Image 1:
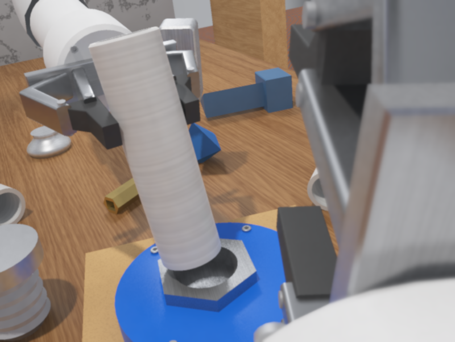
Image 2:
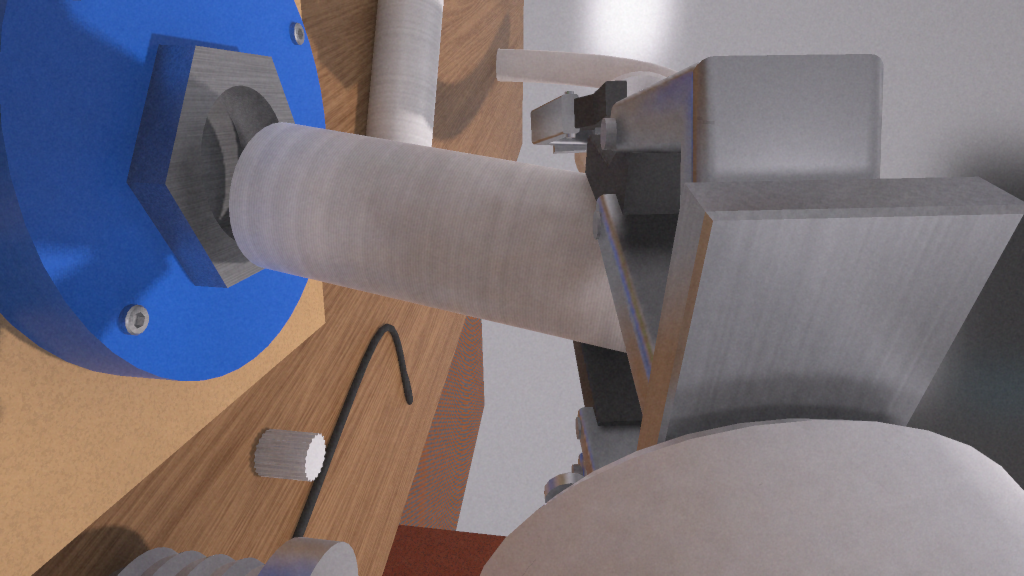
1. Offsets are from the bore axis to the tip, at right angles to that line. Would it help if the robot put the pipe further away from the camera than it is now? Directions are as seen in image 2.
Yes
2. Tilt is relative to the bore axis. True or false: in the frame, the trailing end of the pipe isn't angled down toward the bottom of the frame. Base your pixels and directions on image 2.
False
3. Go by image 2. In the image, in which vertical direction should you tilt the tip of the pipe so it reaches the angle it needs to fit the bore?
Down
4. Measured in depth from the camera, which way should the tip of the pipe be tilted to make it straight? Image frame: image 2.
Toward the camera
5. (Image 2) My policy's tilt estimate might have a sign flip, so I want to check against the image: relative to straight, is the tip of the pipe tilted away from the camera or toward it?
The tip is tilted away from the camera.
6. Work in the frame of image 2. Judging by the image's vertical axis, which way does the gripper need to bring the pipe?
Up
